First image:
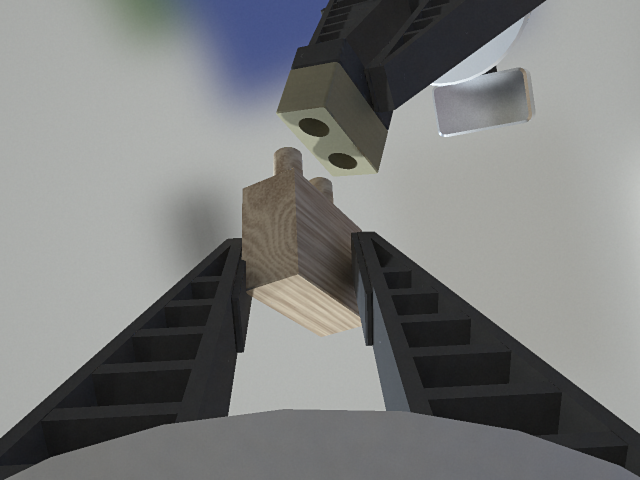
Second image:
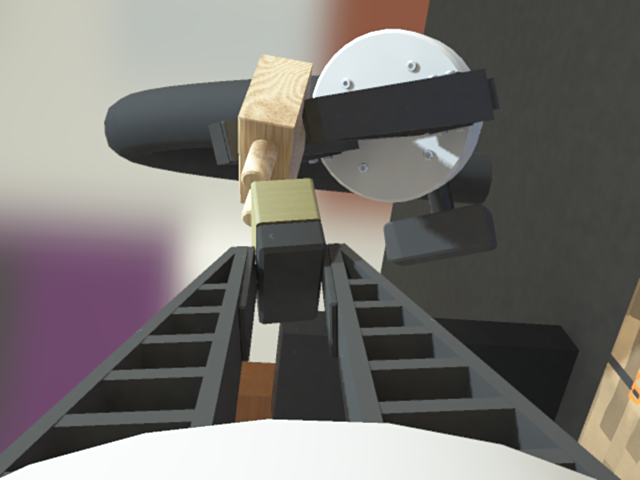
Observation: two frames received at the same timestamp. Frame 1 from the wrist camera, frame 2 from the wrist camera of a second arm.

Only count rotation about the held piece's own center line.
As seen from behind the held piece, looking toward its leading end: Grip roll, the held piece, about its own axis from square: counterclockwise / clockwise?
counterclockwise
